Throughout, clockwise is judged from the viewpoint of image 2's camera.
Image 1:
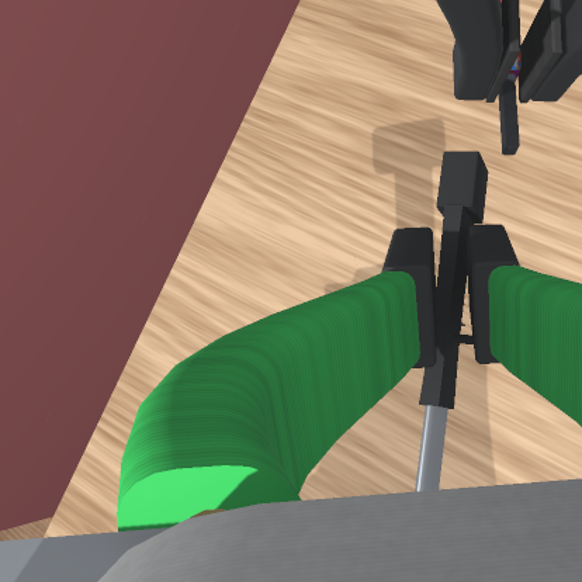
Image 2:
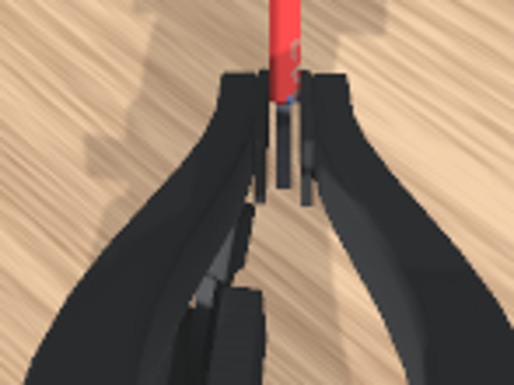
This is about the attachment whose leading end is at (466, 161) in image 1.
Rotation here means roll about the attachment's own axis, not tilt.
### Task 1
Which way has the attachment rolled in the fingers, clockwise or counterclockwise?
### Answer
Clockwise
